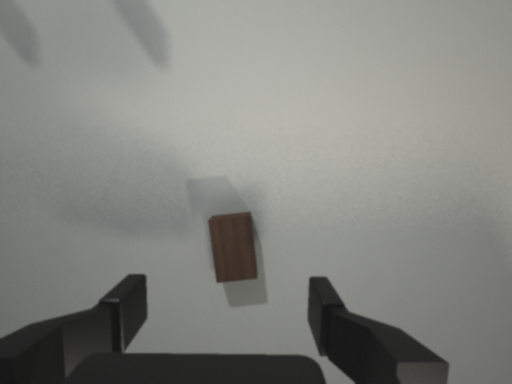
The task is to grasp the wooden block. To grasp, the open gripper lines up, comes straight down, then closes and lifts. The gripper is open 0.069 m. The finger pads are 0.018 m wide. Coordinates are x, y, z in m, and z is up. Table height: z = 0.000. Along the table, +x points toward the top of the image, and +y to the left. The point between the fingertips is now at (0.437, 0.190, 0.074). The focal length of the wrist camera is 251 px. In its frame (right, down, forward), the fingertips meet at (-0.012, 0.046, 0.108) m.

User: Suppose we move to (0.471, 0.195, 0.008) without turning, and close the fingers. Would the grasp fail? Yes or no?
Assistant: Yes

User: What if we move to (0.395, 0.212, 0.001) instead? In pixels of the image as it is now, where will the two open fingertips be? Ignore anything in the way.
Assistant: (162, 298) and (256, 299)

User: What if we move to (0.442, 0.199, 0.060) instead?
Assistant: (140, 273) and (283, 275)

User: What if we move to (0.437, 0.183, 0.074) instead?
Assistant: (163, 296) and (324, 298)

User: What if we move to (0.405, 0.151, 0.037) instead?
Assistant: (243, 316) and (359, 317)

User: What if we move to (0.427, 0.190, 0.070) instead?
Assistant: (151, 313) and (305, 315)
